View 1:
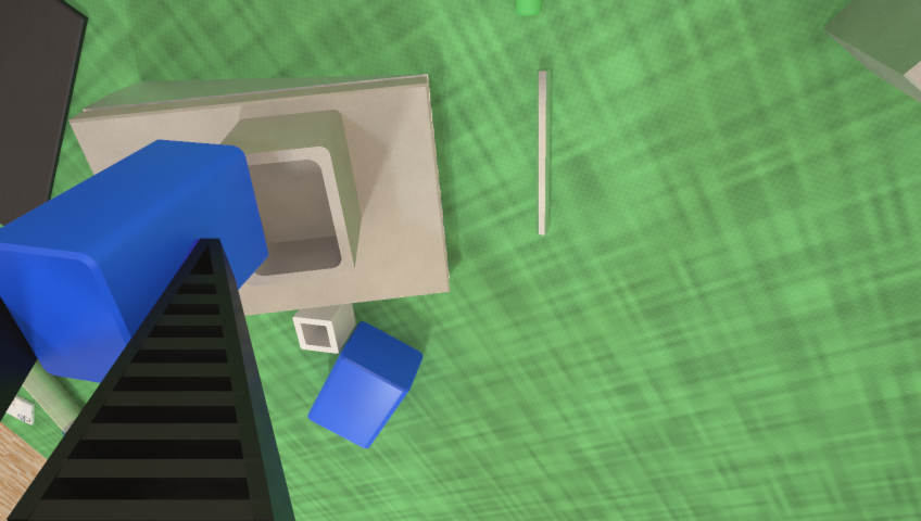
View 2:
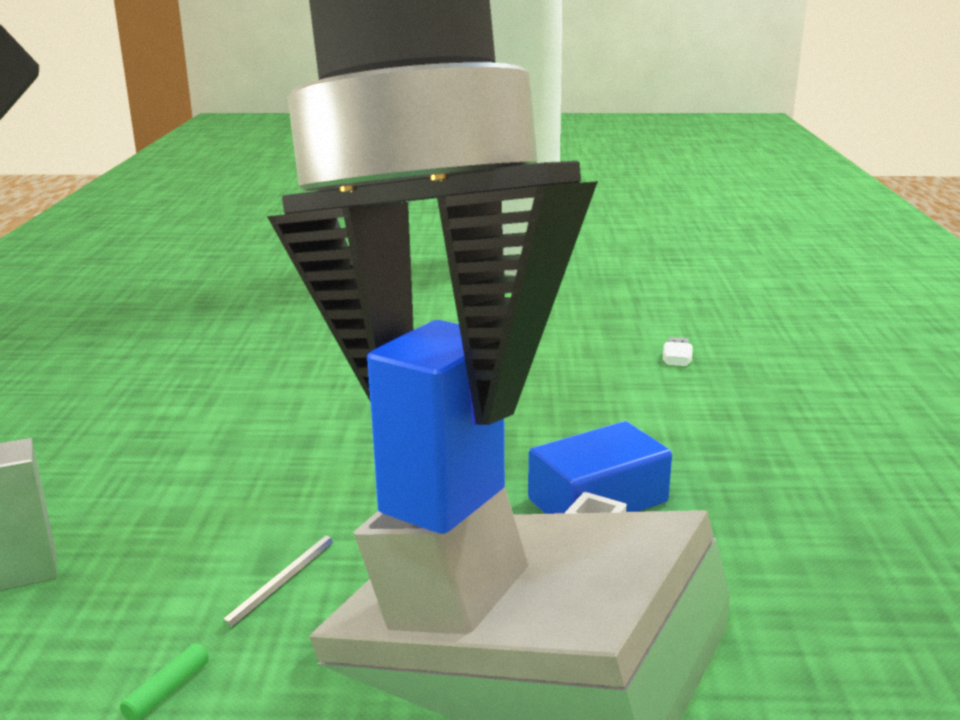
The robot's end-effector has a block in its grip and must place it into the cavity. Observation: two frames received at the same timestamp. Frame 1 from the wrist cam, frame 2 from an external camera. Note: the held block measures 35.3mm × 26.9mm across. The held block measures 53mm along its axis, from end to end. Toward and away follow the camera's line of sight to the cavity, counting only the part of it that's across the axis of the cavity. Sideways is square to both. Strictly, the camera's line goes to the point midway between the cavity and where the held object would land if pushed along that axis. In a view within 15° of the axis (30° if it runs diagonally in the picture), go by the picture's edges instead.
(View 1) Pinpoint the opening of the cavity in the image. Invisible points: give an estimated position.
(284, 221)
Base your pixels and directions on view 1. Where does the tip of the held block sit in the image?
(215, 201)
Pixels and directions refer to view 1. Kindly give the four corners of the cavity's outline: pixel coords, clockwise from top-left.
(217, 168), (318, 158), (343, 266), (254, 277)
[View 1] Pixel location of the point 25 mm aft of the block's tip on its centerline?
(156, 248)
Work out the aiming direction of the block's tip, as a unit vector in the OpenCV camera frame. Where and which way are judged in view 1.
[0.20, -0.55, 0.81]
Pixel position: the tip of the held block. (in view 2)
(442, 499)
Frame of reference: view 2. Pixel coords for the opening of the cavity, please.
(428, 501)
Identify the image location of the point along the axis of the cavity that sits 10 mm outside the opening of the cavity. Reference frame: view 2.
(419, 474)
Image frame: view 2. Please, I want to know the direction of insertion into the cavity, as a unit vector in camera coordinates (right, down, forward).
[0.28, 0.93, 0.25]
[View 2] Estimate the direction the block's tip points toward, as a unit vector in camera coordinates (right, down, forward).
[0.02, 0.92, 0.38]
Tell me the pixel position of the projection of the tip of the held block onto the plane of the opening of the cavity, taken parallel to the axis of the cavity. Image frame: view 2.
(448, 517)
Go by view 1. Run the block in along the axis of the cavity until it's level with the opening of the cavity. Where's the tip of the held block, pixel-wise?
(221, 192)
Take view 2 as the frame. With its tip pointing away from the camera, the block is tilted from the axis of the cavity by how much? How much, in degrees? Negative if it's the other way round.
10
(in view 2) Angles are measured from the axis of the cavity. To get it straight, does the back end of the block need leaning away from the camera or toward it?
Away from the camera
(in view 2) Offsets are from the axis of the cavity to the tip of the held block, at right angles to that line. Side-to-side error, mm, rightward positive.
5 mm
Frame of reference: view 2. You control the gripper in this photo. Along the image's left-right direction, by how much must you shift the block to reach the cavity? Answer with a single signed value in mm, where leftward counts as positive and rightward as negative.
+5 mm
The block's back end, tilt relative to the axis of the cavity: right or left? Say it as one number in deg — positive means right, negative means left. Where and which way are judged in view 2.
14
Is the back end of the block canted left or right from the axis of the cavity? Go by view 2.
Right
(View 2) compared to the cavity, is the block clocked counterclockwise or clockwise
clockwise
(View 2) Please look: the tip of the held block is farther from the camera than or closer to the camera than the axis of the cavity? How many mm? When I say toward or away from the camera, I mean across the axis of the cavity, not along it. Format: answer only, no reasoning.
19 mm closer
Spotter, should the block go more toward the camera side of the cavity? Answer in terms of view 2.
No
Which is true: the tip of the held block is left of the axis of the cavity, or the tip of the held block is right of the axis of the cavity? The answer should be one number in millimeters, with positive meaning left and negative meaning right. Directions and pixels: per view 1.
19
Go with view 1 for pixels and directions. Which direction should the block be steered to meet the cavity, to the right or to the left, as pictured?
It should be steered to the right.
